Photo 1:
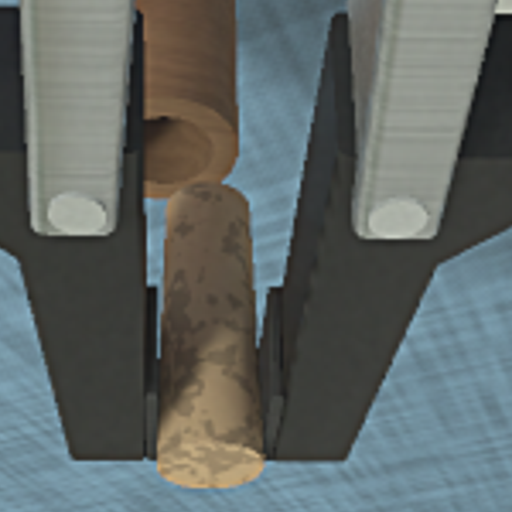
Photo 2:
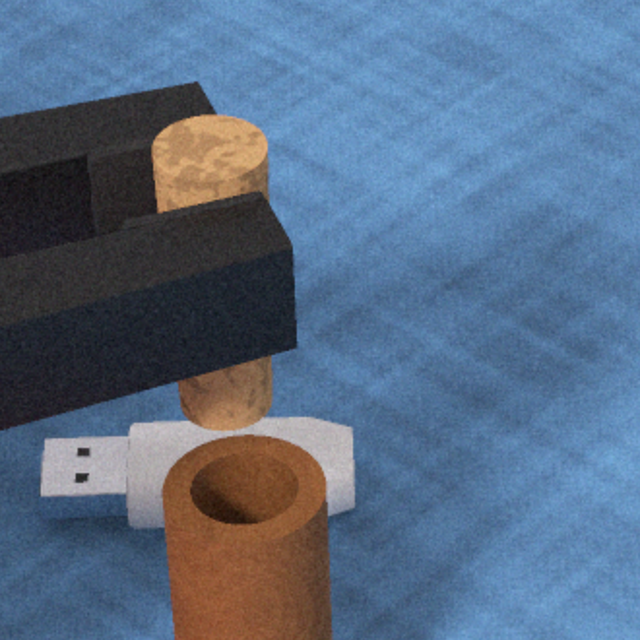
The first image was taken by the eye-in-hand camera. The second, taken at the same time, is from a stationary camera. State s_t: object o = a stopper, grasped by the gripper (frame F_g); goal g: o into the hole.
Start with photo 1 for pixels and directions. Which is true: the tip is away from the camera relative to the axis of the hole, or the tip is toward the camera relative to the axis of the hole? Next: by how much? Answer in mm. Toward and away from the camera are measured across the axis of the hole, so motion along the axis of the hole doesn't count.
away, 0.2 mm

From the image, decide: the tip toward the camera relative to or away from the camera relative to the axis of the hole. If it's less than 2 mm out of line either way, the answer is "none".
none

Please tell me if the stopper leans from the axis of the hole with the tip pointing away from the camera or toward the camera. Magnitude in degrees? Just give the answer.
0°

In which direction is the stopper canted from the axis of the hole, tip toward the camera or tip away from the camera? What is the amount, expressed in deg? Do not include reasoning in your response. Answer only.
0°

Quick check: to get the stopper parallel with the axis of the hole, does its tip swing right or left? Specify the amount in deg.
0°

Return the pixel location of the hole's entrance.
[165, 151]

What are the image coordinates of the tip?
[207, 209]

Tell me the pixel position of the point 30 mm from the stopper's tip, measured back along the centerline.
[209, 422]

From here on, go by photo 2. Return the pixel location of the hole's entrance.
[244, 488]

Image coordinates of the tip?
[226, 401]

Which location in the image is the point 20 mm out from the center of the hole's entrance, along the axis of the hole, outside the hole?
[236, 354]

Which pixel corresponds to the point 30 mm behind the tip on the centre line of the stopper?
[212, 190]

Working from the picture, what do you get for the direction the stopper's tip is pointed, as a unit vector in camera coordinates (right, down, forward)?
[-0.02, 0.78, 0.63]

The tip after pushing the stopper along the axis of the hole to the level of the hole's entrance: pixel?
[230, 459]

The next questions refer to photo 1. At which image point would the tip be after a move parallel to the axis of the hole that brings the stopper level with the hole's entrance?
[207, 152]

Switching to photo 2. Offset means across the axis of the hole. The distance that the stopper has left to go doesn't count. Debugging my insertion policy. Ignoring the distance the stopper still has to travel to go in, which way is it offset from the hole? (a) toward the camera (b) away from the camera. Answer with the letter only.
b

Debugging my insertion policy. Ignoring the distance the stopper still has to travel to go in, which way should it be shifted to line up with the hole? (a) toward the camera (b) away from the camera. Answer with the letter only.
a
